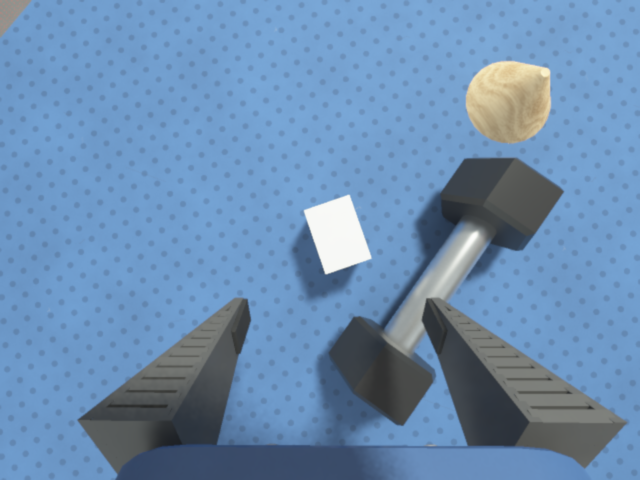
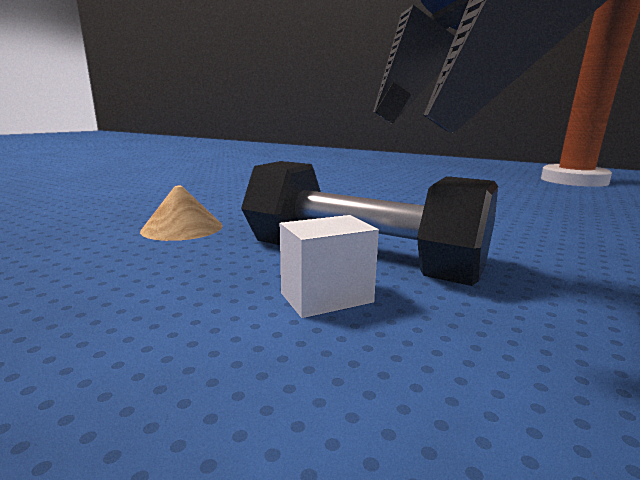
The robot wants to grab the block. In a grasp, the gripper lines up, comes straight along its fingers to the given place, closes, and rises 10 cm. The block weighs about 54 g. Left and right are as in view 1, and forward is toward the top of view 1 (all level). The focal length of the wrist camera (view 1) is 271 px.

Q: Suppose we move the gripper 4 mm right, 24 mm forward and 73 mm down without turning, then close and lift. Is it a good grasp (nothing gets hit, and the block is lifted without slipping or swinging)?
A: Yes

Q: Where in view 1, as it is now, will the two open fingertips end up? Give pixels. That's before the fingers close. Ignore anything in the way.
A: (282, 254) and (390, 254)

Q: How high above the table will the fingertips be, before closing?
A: 25 mm
